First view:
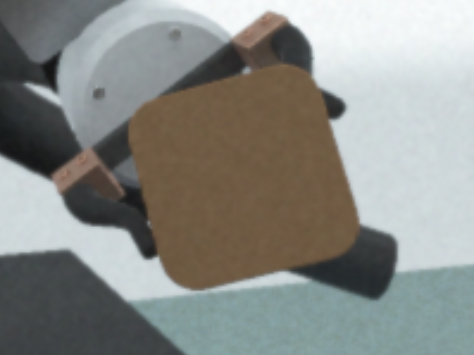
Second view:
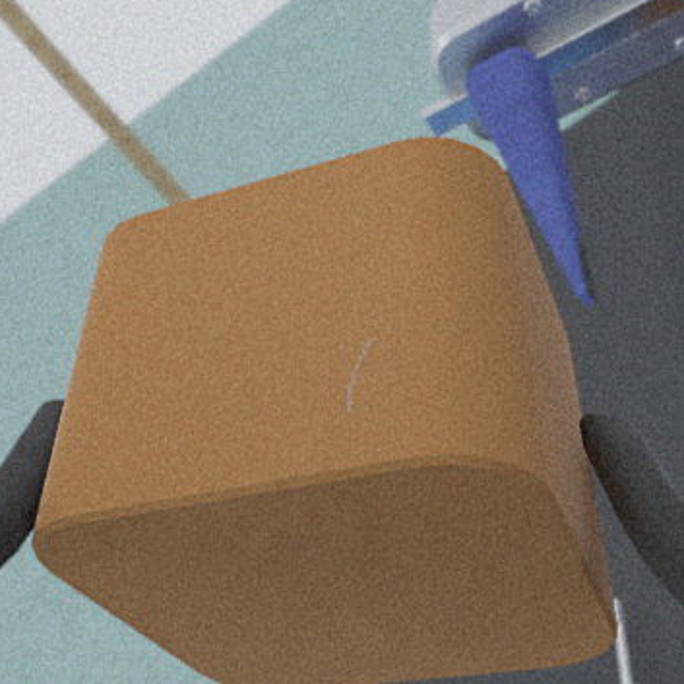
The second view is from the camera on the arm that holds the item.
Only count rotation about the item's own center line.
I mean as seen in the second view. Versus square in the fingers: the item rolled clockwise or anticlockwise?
Anticlockwise

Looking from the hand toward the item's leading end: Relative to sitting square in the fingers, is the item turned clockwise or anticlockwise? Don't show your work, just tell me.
Anticlockwise

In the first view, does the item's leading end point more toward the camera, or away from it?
Toward
